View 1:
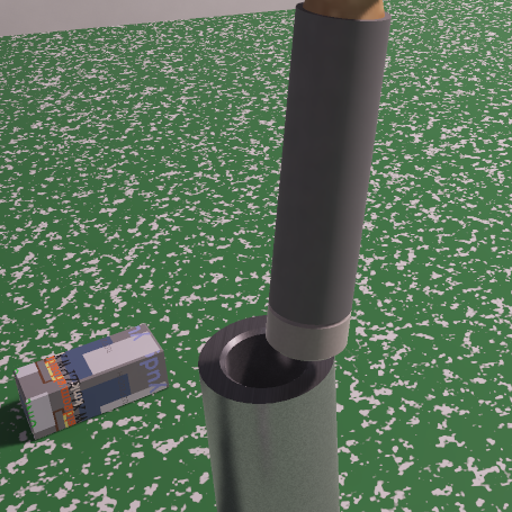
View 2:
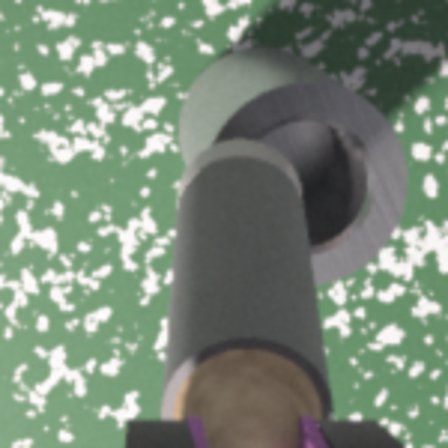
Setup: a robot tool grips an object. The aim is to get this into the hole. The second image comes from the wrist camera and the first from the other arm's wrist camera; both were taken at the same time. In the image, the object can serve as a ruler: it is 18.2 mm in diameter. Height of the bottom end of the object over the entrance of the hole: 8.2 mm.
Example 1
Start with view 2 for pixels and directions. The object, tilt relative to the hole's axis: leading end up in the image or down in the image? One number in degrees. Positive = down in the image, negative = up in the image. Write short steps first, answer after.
Leading end at [239, 196]
50 mm back along its center line: [244, 330]
If it were straight, that would be at [278, 270]
The difference has a component of 62.2 px down in the image
At about 8.26 px/mm, that's 62.2 / 8.26 = 7.5 mm
Its back end leans asin(7.5 / 50) = 9° that way, so its leading end points up in the image
Final answer: -9

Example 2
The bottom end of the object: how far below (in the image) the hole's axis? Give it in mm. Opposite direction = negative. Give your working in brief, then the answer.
Leading end at [239, 196], hole at [305, 186]
Gap along the axis ≈ 8.2 mm
Pushed straight in, it lands at [234, 187]
Its miss has a component of 1.5 px down in the image
Scale that way ≈ 6.51 px/mm
Offset = 1.5 / 6.51 = 0.2 mm
Final answer: 0.2

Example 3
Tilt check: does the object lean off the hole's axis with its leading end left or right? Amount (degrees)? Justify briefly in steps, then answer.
Leading end at [239, 196]
50 mm back along its center line: [244, 330]
If it were straight, that would be at [278, 270]
The difference has a component of 31.5 px left
At about 8.48 px/mm, that's 31.5 / 8.48 = 3.7 mm
Its back end leans asin(3.7 / 50) = 4° that way, so its leading end points right
Final answer: Right, 4 degrees
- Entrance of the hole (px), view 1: [266, 356]
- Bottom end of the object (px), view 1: [306, 339]
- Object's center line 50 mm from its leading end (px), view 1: [330, 125]
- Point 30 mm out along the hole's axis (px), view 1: [257, 245]
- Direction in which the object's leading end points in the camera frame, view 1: [-0.11, 0.92, 0.37]
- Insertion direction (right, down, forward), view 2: [0.00, -0.27, 0.96]
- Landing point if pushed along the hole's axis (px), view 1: [307, 369]

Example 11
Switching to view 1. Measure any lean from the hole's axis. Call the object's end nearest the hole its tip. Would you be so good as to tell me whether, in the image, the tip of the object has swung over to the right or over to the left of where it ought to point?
It has swung 8° over to the left.

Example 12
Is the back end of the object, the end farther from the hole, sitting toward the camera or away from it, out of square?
Away from it
